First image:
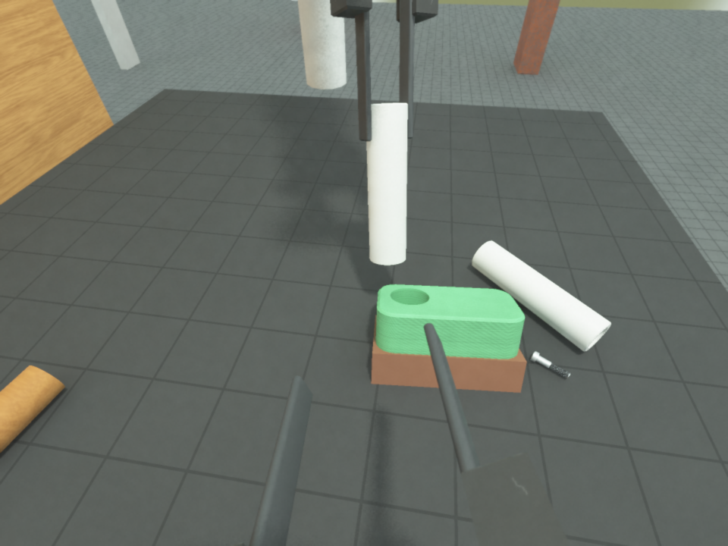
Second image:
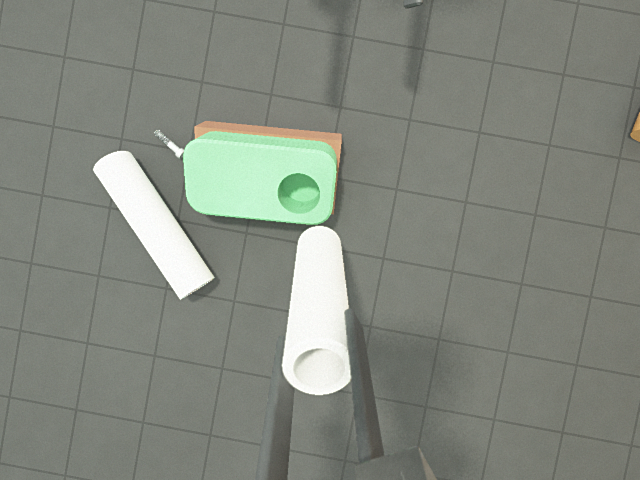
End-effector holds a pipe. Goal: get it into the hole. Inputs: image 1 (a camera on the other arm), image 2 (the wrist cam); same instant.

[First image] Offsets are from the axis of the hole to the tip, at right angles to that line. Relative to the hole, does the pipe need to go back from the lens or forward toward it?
Forward toward the lens, 22.3 mm.
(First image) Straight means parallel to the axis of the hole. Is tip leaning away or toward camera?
away
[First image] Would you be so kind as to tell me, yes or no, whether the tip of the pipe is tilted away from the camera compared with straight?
Yes
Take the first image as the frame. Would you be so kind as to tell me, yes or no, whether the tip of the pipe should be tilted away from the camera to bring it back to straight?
No
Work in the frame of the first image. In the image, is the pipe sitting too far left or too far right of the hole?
Left
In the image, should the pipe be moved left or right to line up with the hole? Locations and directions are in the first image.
Right
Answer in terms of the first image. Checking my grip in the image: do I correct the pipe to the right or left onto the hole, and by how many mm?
Right, 15.1 mm
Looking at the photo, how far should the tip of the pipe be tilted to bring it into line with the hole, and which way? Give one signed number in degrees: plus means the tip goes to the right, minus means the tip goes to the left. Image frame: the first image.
-2.8°
